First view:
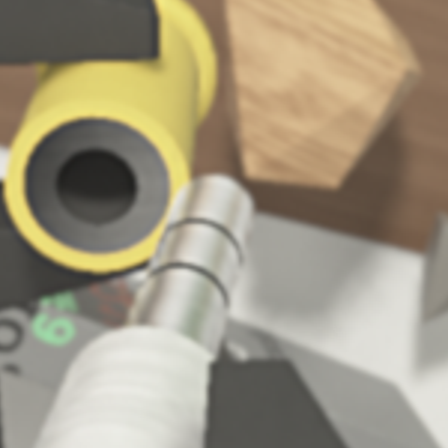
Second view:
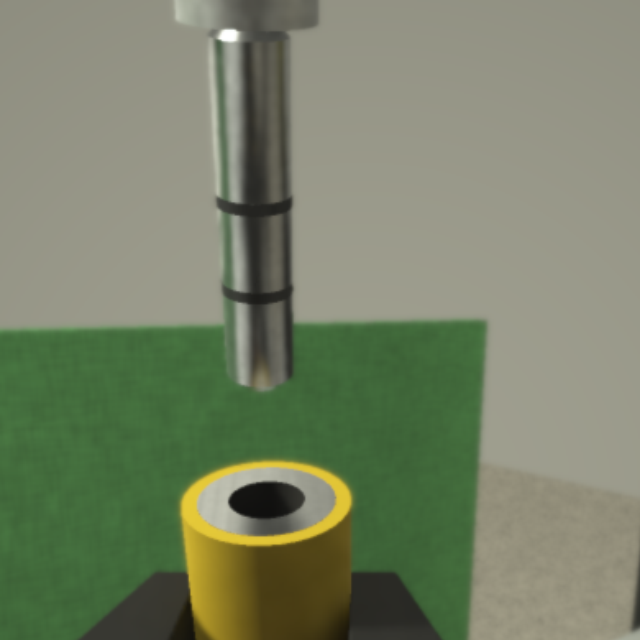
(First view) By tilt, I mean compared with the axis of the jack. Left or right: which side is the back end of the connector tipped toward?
Left
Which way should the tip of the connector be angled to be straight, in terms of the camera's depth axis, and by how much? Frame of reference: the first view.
Away from the camera, 3°
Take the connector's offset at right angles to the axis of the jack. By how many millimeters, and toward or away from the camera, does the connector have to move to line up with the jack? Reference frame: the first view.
2.8 mm away from the camera.
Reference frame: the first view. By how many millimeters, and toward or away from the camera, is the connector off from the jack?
2.8 mm toward the camera.
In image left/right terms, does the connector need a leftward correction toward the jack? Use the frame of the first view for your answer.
Yes
